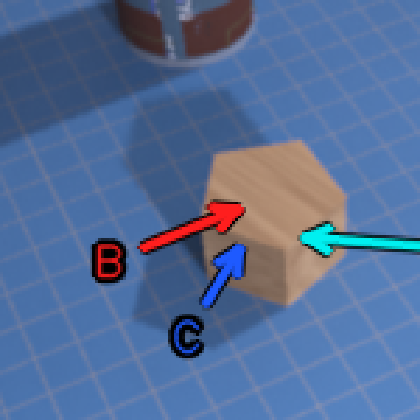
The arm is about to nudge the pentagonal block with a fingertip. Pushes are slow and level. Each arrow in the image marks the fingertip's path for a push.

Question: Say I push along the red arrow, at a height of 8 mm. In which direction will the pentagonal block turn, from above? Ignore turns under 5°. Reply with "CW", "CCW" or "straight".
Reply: CW
